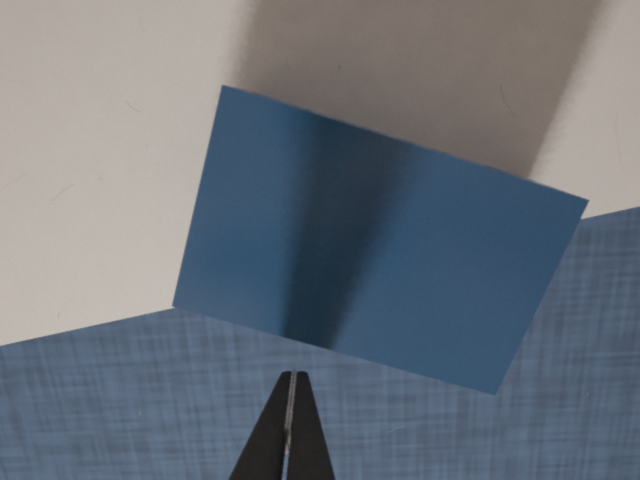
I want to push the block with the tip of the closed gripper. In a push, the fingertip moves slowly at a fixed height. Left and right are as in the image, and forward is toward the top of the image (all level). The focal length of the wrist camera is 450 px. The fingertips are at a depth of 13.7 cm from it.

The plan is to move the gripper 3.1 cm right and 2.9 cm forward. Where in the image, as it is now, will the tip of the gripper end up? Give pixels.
(401, 290)

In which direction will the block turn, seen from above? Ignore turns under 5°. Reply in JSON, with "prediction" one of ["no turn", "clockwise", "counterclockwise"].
{"prediction": "counterclockwise"}

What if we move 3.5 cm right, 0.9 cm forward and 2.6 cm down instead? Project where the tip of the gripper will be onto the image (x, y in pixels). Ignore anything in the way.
(397, 314)
